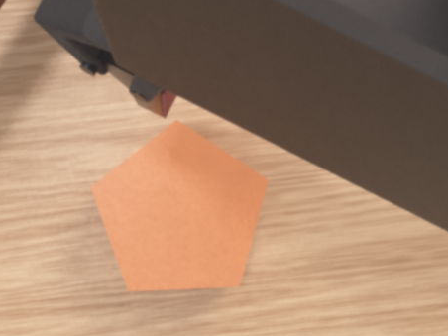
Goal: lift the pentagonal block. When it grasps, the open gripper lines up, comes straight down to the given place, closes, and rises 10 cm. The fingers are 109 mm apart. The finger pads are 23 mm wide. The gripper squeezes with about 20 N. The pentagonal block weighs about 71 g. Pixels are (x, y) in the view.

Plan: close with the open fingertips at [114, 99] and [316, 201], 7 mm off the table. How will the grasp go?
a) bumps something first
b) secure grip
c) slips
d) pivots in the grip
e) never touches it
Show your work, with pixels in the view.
Way in: clear.
The fingers overlap it by 11 mm from their tips.
Width at the pads: 56 mm
Once gripped, the pads press on it about 20° from head-on.
Weight: about 71 g
Center of mass: [180, 212], 31 mm horizontally from the middle of where it's gripped
The pads can hold that.
Answer: b
